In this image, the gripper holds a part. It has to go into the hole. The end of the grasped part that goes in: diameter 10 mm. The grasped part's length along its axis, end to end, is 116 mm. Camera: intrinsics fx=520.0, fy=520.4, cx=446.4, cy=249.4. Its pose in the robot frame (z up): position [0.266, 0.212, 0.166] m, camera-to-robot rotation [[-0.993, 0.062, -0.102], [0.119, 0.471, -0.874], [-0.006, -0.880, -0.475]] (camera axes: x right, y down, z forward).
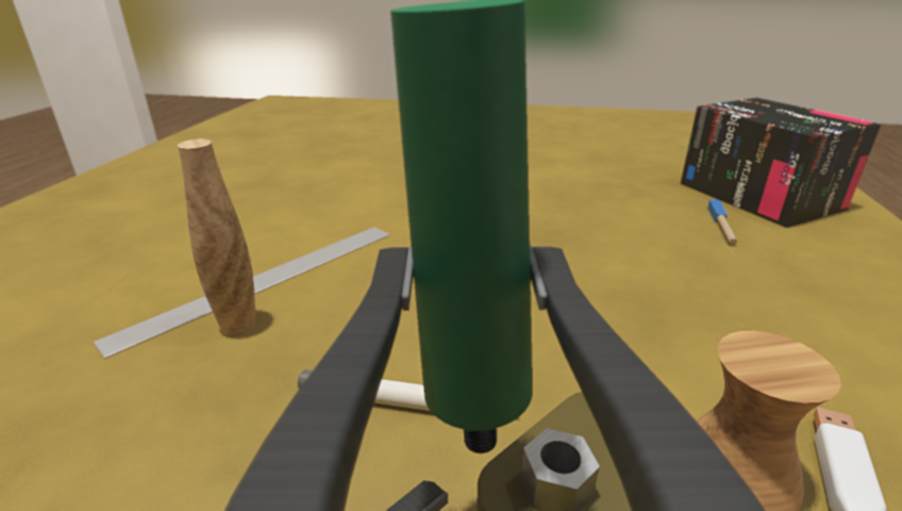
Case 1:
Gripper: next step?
Tilt the part's top 4° right, pivoting on its tip. Move the part 23.1 mm right and 0.9 mm closer to the camera. Then push it straight in.
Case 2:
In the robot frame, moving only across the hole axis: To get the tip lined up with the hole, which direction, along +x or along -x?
-x
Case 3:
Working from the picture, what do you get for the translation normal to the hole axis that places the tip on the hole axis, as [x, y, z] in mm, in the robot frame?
[-21.7, 8.0, 0.0]
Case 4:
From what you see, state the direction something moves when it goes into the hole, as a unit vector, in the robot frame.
[0.00, 0.00, -1.00]
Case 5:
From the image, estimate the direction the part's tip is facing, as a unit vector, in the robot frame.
[-0.06, 0.01, -1.00]
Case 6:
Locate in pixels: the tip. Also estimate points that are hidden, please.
[480, 441]
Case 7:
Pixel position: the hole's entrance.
[560, 456]
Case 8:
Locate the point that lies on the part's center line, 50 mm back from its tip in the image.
[473, 298]
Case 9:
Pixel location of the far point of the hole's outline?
[560, 440]
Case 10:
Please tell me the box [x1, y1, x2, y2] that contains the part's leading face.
[464, 428, 497, 454]
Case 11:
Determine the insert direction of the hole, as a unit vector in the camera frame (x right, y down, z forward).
[0.01, 0.88, 0.47]
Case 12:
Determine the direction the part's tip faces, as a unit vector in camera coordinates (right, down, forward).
[0.07, 0.88, 0.47]
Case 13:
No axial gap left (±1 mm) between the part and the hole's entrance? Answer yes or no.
Yes
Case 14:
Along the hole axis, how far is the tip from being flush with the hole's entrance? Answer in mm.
0.4 mm
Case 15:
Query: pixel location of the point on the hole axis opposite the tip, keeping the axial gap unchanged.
[560, 455]
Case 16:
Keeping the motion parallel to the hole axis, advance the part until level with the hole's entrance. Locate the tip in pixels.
[480, 442]
